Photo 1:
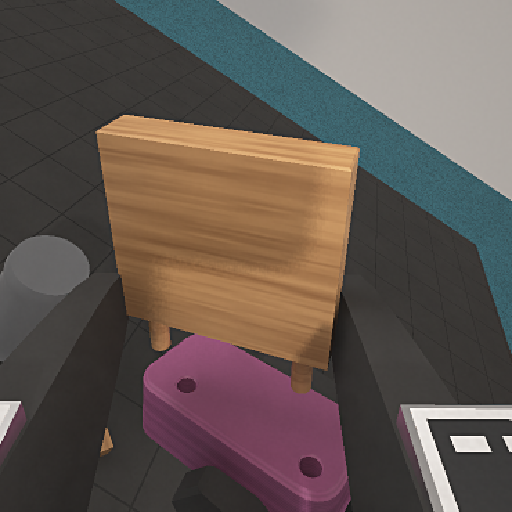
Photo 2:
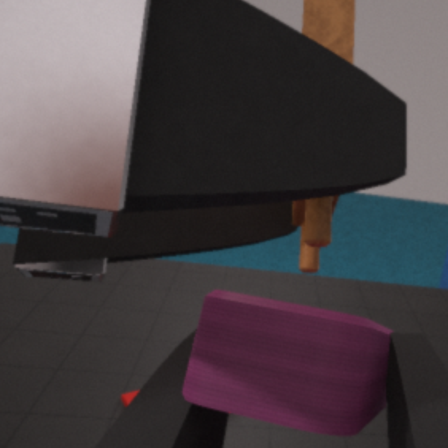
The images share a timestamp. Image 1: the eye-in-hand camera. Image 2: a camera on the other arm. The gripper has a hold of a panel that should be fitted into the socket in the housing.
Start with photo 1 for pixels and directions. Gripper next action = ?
Swing the panel's tail end 4.5 degrees right and 7.8 degrees away from the camera, pivoting on its leading end. Roll it 15.9 degrees clockwise, as seen from its tail end. Move the panel 5 mm right and 6 mm toward the camera. Then guide it straight in.
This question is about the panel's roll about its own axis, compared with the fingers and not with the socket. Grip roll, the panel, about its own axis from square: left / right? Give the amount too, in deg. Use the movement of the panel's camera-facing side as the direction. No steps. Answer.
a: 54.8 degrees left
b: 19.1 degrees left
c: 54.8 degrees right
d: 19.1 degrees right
b
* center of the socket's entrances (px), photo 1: (243, 421)
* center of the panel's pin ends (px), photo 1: (227, 365)
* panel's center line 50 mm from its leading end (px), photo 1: (224, 172)
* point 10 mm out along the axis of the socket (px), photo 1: (247, 387)
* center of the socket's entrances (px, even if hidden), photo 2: (281, 306)
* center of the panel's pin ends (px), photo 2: (312, 261)
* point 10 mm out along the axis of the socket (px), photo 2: (292, 253)
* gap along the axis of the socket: 10 mm
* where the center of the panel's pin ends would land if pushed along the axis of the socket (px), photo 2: (302, 311)
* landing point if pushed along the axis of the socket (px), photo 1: (224, 399)
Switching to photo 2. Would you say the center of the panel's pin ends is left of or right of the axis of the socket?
right
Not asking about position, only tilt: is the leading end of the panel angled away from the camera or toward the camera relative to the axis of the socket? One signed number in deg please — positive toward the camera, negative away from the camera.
2.2
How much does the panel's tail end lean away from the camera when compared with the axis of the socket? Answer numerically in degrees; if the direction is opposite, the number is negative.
2.2
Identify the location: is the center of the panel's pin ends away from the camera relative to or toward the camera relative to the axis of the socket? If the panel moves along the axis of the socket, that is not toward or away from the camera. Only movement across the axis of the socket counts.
away
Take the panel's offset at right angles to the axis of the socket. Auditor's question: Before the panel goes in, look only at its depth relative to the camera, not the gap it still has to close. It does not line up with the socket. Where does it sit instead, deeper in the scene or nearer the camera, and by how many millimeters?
Deeper in the scene, 6 mm
